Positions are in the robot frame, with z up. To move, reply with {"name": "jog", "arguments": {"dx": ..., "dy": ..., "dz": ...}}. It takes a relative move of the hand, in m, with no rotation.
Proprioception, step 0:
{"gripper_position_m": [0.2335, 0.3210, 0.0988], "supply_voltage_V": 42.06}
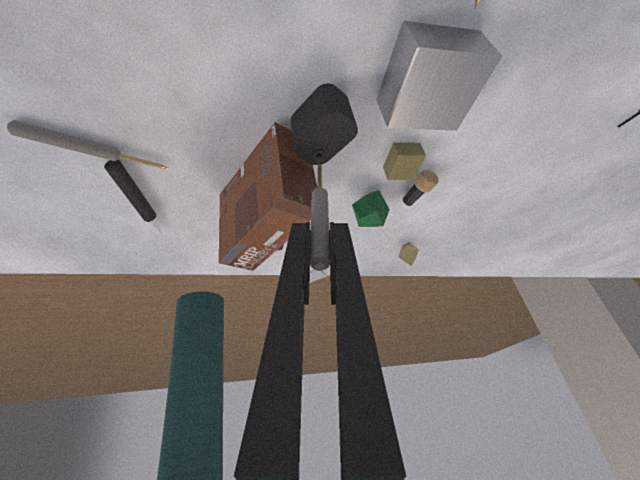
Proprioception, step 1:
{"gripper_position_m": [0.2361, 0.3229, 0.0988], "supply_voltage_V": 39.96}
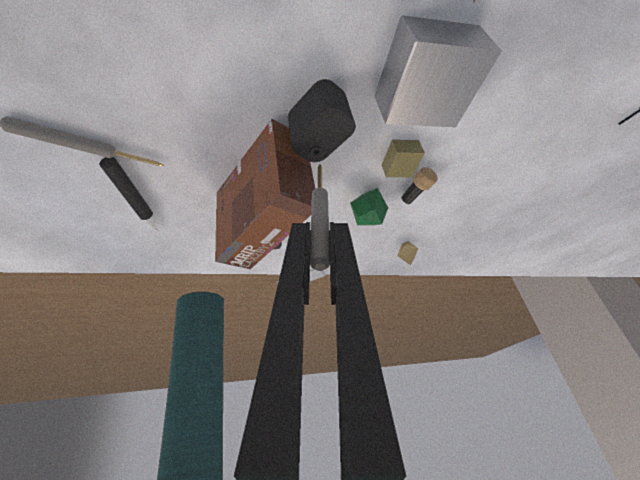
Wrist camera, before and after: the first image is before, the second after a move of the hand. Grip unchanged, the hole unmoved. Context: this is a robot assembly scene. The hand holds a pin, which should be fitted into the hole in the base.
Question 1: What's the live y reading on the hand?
0.3229 m
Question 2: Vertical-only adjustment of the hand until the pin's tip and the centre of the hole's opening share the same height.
{"name": "jog", "arguments": {"dx": 0.0000, "dy": 0.0000, "dz": -0.0085}}
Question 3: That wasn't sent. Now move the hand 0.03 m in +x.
{"name": "jog", "arguments": {"dx": 0.0300, "dy": 0.0000, "dz": 0.0000}}
